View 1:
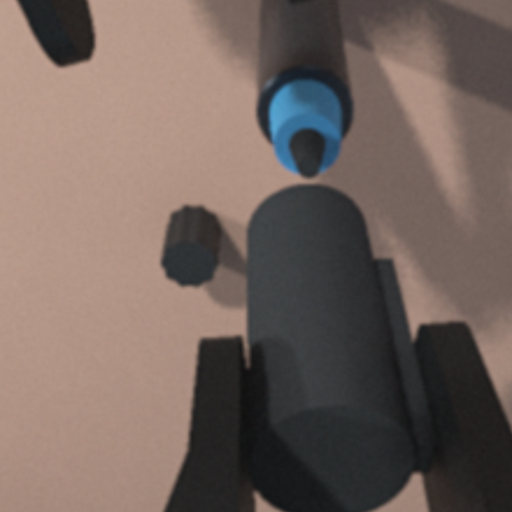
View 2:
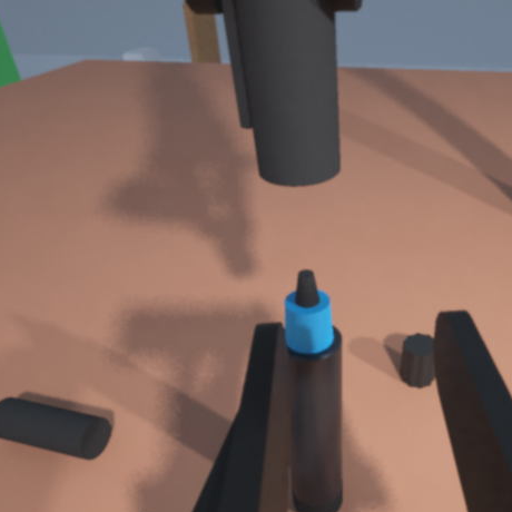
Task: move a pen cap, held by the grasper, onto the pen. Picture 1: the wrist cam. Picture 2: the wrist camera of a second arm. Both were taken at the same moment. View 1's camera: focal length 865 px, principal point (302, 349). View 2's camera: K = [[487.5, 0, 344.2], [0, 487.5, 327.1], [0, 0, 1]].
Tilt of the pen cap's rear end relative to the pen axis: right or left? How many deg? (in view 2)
left, 2.0°
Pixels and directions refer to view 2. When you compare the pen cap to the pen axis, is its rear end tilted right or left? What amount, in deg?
left, 2.0°
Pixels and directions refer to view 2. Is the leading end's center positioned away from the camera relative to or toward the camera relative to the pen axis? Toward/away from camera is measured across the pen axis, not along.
toward
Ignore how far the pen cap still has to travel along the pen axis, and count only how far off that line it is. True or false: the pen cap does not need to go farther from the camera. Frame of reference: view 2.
False
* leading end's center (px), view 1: (306, 236)
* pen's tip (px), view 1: (308, 168)
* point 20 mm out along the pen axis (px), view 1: (312, 230)
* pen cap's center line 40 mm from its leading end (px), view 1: (328, 429)
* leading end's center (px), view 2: (300, 171)
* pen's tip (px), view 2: (305, 273)
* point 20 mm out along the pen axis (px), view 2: (302, 200)
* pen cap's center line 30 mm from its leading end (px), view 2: (285, 6)
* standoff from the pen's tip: 28.8 mm
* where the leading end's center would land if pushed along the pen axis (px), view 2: (306, 283)
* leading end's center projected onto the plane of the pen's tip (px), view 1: (302, 144)
